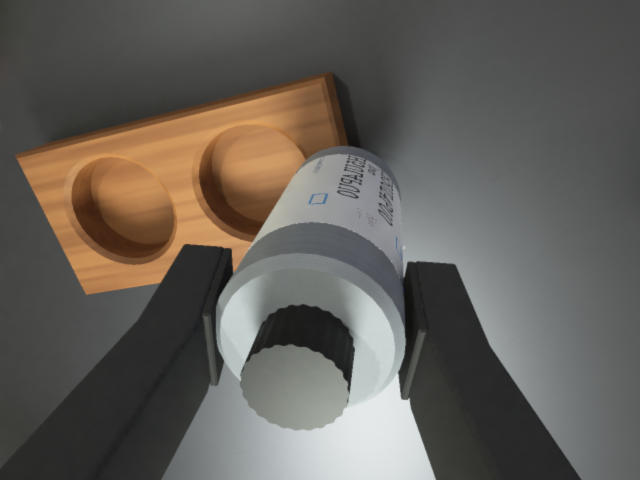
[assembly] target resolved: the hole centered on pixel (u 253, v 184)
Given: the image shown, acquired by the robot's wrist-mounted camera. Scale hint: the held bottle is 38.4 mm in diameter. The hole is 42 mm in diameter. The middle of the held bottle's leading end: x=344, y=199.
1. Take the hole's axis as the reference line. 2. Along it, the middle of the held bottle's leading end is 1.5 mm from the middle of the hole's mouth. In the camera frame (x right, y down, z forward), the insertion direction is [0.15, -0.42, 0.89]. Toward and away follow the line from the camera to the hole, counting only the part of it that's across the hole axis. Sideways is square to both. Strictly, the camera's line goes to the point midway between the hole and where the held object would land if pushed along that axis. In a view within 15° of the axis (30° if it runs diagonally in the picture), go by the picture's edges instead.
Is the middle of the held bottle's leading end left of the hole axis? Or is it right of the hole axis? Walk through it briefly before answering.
Leading end at x=344, y=199, hole at x=253, y=184
Gap along the axis ≈ 1.5 mm
Pushed straight in, it lands at x=345, y=197
Its miss has a component of 86.5 px right
Scale that way ≈ 2.84 px/mm
Offset = 86.5 / 2.84 = 30.5 mm
Answer: right

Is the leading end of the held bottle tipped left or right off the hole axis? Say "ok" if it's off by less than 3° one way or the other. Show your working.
Leading end at x=344, y=199
50 mm back along its center line: x=326, y=268
If it were straight, that would be at x=325, y=267
The difference has a component of 1.3 px right
At about 3.92 px/mm, that's 1.3 / 3.92 = 0.3 mm
Its rear end leans asin(0.3 / 50) = 0° that way
Answer: ok
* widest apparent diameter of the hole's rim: 119 px
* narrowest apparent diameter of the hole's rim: 106 px
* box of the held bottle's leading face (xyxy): [296, 150, 394, 243]
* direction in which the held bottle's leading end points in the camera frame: [0.14, -0.43, 0.89]
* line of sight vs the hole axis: 25°
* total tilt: 0°
